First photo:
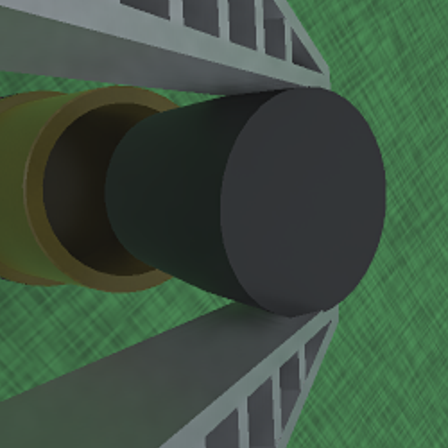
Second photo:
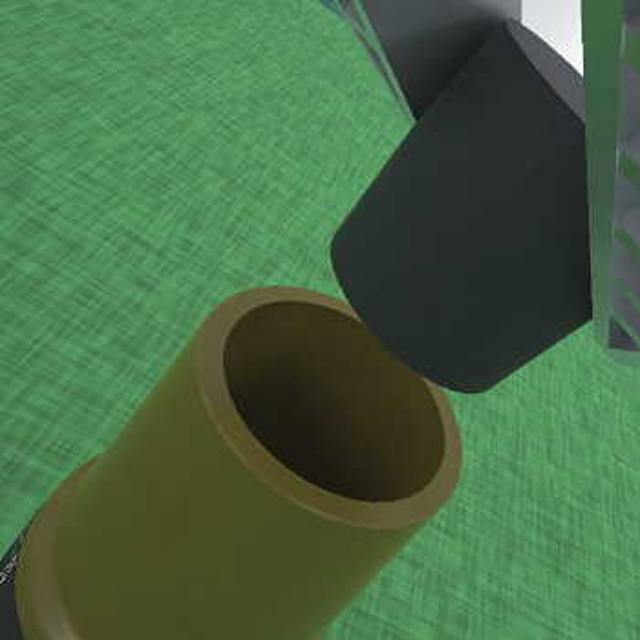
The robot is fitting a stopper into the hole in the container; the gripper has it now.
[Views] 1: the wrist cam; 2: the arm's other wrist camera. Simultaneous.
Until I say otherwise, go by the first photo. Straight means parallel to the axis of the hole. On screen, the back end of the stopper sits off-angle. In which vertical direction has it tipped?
Down
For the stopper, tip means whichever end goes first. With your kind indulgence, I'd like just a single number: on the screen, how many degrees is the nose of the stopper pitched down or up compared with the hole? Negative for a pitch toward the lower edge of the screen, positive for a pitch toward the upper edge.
+2.8°
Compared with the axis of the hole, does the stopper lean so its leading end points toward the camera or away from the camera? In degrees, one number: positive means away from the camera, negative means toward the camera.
-6.2
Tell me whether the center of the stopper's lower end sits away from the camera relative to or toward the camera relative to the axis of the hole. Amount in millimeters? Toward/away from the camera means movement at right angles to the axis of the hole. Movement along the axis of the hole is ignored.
Away, 0.3 mm
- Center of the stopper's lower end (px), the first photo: [176, 190]
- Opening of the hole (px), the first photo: [130, 189]
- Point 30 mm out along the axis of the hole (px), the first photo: [210, 190]
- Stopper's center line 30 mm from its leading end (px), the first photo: [288, 200]
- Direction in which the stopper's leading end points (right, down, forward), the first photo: [-0.76, -0.07, 0.65]
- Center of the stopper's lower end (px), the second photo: [419, 304]
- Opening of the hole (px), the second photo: [342, 393]
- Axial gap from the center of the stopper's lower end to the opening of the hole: 17.8 mm
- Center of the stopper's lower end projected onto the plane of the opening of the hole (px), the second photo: [344, 392]
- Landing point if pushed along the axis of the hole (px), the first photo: [131, 189]
